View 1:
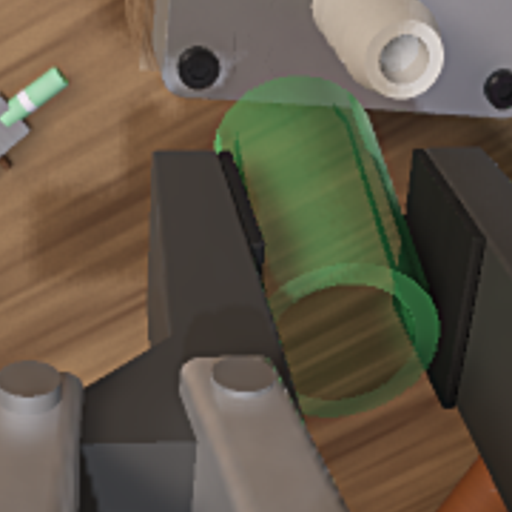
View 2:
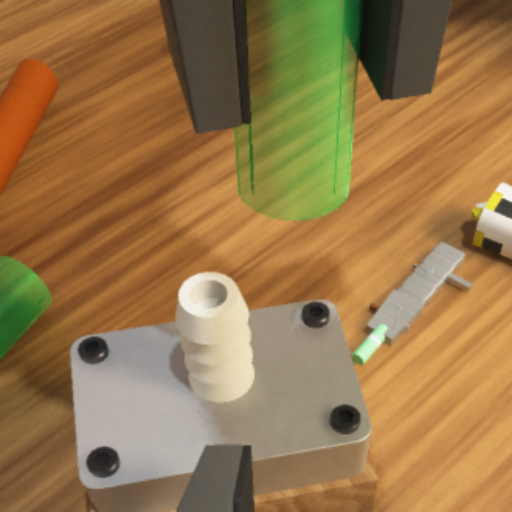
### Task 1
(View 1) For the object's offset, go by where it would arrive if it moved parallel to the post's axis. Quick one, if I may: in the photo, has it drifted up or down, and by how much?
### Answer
Down, 6 mm

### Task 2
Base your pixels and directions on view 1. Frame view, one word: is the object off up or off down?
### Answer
down

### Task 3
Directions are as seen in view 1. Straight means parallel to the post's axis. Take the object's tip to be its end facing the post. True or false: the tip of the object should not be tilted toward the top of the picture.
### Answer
True

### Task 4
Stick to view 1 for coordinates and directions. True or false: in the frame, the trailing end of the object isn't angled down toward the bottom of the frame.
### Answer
False

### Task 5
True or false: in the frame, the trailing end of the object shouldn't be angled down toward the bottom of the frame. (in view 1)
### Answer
True

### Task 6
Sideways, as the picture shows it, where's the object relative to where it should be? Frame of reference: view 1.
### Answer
Too far left

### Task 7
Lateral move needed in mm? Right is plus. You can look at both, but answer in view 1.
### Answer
18 mm

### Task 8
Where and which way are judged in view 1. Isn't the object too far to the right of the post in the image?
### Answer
No

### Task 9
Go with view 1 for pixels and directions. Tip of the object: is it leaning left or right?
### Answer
Right.

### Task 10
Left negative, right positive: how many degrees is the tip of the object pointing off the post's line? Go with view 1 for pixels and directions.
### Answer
3°
